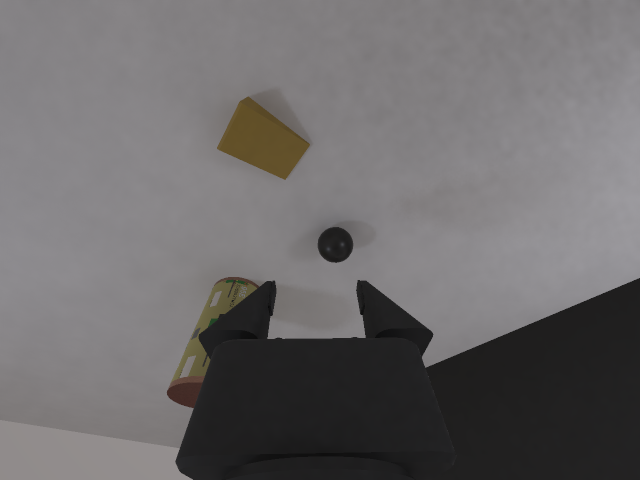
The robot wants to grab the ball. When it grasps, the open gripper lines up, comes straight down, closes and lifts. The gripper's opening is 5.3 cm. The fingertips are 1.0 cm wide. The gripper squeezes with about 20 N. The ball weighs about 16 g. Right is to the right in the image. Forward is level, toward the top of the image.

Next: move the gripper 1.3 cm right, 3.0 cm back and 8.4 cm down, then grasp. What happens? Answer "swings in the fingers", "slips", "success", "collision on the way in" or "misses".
success
